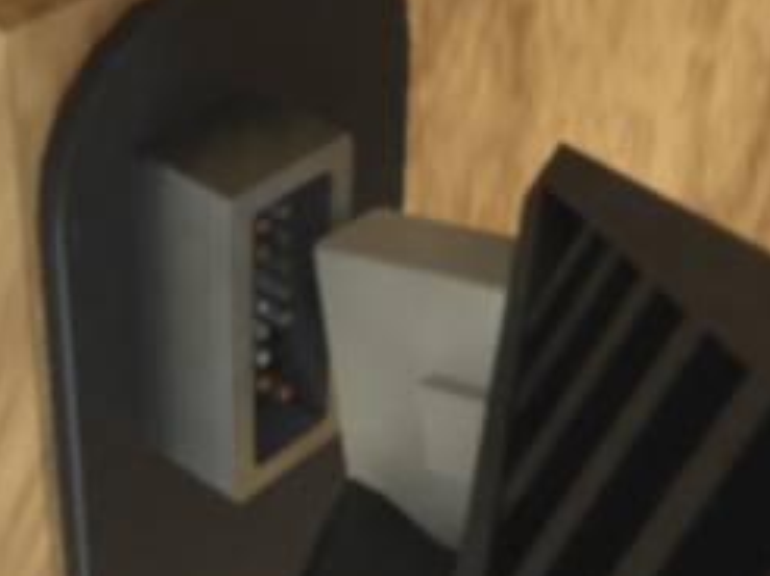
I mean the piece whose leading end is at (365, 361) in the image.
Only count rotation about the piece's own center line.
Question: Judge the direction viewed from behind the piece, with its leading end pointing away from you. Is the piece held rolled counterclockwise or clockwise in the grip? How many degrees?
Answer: counterclockwise, 27 degrees

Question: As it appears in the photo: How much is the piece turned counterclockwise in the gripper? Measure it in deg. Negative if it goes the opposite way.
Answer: 27

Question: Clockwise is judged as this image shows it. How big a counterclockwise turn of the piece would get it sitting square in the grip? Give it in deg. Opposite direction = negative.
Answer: -27
